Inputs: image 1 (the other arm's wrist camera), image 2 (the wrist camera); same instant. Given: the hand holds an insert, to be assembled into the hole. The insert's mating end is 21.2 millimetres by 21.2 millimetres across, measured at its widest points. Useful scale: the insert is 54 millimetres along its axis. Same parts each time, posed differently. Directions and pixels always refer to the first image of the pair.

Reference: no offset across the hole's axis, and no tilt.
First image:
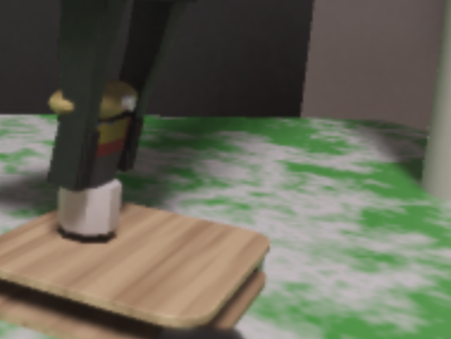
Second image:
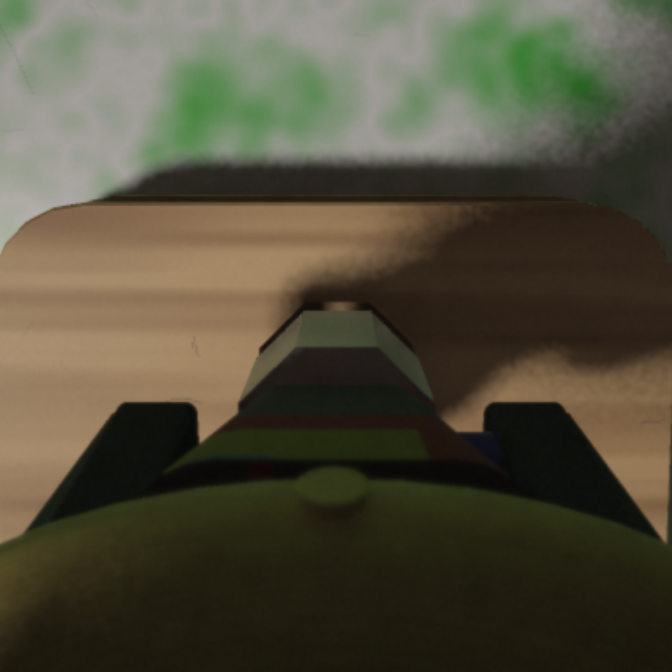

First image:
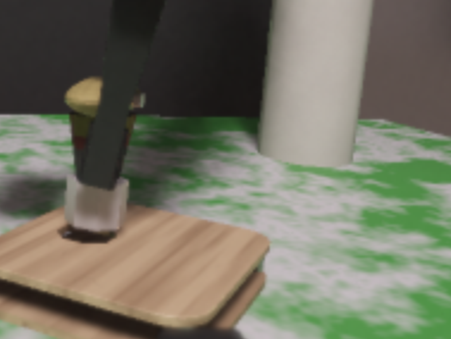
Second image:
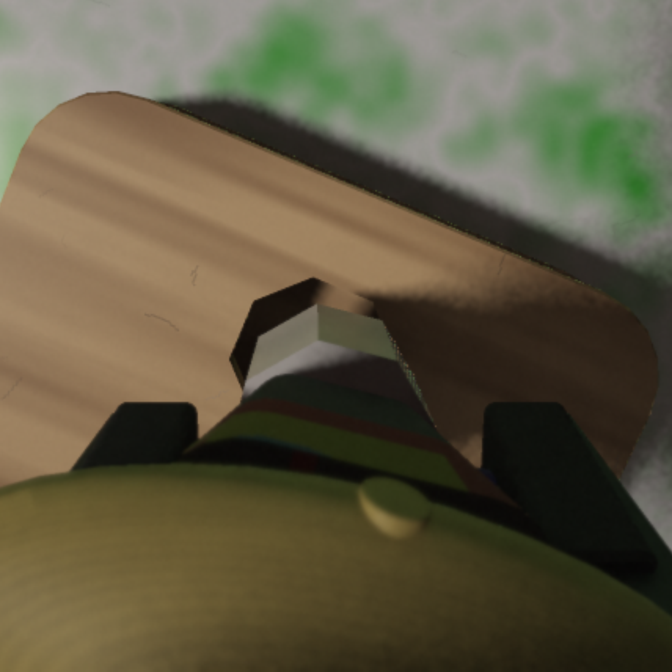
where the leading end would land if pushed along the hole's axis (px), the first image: [93, 232]

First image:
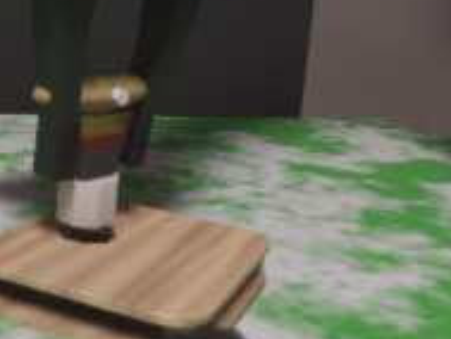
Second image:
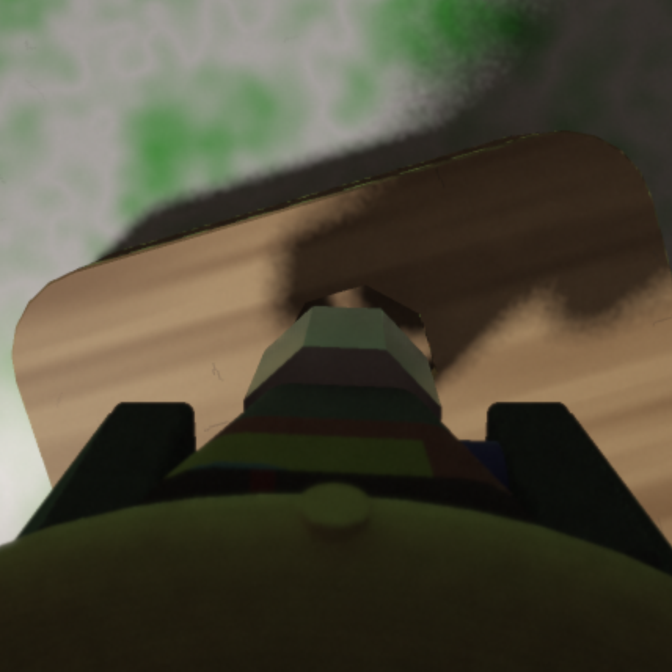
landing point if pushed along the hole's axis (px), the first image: [84, 234]
